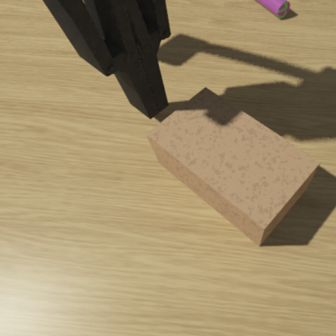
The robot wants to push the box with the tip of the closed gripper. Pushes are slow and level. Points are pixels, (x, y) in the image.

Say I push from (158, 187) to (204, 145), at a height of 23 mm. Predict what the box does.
It slides, and turns clockwise by about 20° (seen from above).
